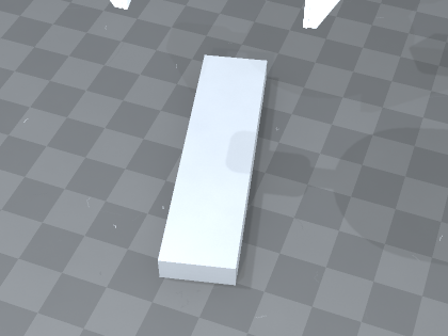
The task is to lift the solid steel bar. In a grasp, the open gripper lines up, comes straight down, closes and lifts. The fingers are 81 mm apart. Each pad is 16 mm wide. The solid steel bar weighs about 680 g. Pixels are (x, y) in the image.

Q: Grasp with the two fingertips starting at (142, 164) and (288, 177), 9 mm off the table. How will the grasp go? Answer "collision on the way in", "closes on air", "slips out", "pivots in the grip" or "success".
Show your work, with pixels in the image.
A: Way in: clear.
The fingers overlap it by 5 mm from their tips.
Width at the pads: 38 mm
Once gripped, the pads press on it head-on.
Weight: about 680 g
Center of mass: (218, 158), 11 mm horizontally from the middle of where it's gripped
The pads can hold that.
Answer: success
